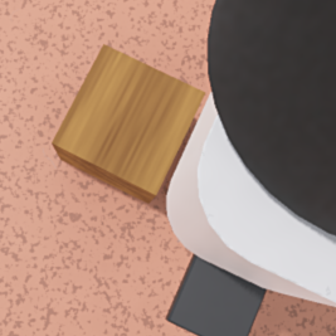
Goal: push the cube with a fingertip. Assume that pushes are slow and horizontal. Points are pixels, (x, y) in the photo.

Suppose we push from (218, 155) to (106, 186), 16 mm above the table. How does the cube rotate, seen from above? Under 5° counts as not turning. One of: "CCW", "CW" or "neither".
CW
